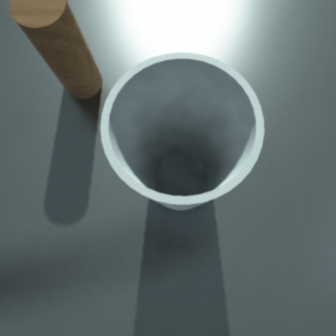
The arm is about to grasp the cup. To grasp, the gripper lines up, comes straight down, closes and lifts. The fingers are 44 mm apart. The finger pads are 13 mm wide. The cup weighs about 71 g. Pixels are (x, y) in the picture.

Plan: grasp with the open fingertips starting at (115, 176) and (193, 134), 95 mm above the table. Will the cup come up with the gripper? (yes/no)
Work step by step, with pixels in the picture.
Way in: clear.
The fingers overlap it by 17 mm from their tips.
Width at the pads: 4 mm
Once gripped, the pads press on it head-on.
Weight: about 71 g
Center of mass: (181, 161), 33 mm horizontally from the middle of where it's gripped
The pads can hold that.
Answer: yes
